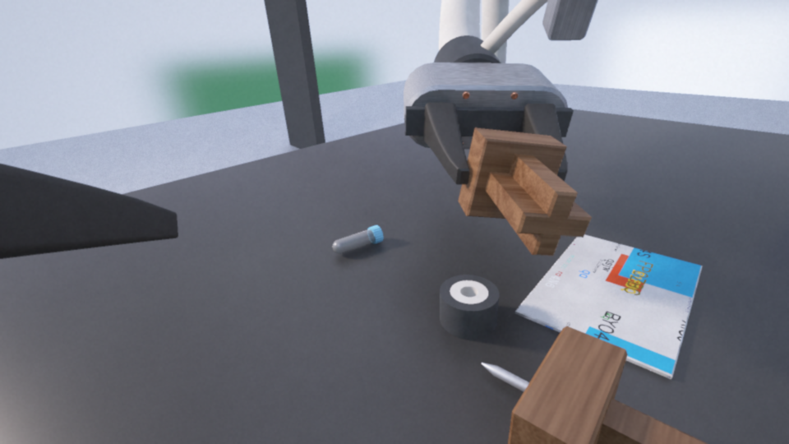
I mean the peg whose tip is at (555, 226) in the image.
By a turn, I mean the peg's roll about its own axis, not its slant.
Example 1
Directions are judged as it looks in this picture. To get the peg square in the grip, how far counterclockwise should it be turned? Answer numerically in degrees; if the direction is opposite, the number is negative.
7
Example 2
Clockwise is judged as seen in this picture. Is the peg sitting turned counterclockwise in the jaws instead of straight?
no
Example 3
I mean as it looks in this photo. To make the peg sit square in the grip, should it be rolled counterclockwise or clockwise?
counterclockwise
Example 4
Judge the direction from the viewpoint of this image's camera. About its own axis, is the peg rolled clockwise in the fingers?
yes
